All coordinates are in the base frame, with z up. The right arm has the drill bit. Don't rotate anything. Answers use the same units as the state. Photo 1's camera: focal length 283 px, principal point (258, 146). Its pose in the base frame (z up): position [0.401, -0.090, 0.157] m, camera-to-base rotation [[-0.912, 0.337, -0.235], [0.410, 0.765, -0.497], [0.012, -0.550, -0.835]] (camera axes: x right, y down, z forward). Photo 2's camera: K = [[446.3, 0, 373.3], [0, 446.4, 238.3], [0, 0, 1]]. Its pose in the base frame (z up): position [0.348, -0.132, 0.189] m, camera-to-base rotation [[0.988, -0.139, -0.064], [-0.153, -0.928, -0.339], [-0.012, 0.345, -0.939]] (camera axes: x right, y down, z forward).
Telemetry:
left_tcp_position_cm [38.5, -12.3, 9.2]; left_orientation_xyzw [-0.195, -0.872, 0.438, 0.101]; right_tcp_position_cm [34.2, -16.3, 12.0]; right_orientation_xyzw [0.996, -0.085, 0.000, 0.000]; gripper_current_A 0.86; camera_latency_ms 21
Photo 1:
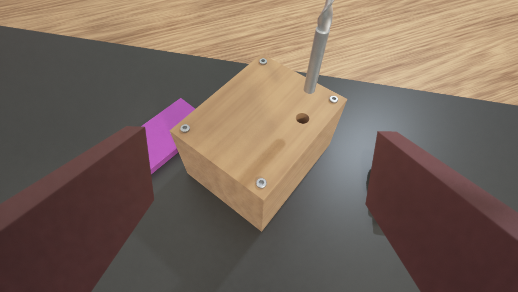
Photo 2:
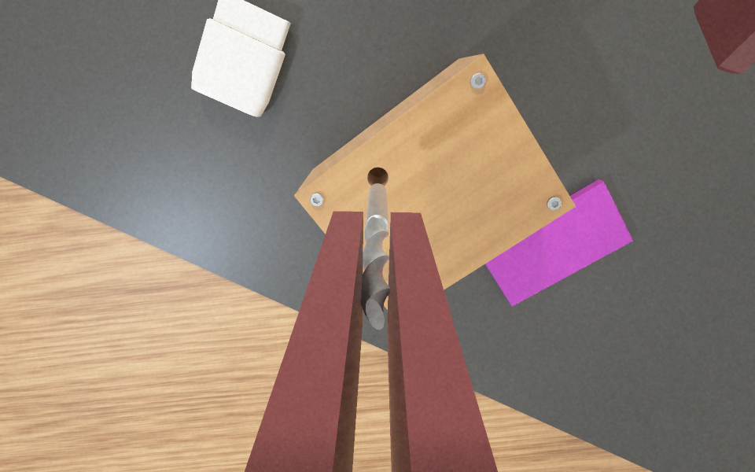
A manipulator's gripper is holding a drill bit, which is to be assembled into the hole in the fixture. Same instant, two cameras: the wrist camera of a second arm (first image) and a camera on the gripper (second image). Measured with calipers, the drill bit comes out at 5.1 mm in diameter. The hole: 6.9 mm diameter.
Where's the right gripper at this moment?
[34.2, -16.3, 12.0]

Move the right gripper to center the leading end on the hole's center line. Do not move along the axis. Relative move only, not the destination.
[0.0, 0.0, 0.0]
